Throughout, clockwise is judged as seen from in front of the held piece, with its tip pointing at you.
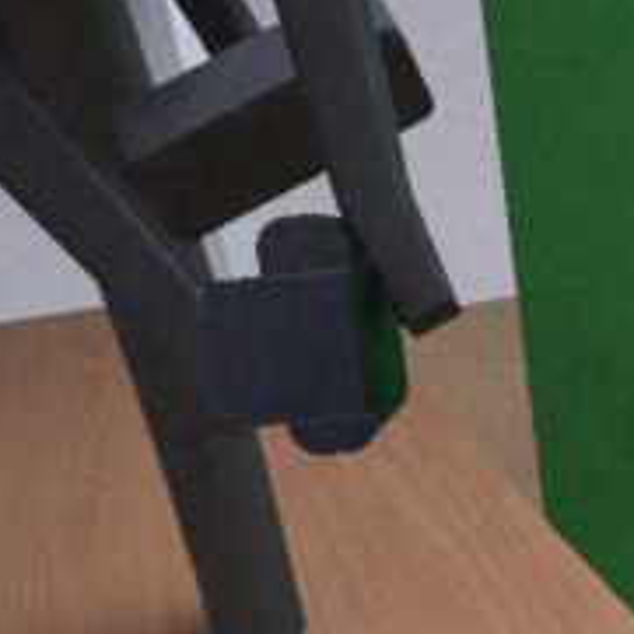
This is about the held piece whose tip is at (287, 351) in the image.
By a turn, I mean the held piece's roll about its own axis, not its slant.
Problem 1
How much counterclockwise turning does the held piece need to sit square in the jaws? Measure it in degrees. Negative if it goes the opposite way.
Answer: 22.6

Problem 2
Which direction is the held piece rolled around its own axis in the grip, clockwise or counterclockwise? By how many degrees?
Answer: Clockwise, 22.6°
